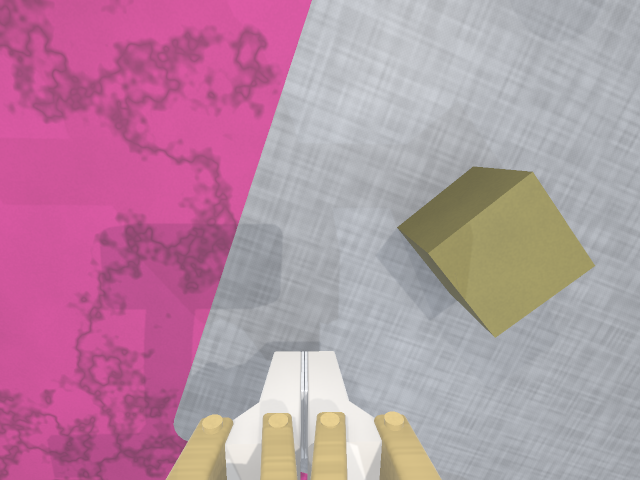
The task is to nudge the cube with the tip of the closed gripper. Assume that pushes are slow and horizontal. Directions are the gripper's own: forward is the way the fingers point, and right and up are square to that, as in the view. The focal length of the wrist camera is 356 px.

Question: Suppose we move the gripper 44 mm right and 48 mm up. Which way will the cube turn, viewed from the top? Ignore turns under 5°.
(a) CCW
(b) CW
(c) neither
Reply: b

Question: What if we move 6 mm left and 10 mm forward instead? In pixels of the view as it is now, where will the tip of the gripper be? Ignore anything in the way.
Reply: (288, 364)

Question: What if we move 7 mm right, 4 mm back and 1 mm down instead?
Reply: (326, 393)

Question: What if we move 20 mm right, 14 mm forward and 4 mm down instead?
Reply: (356, 368)
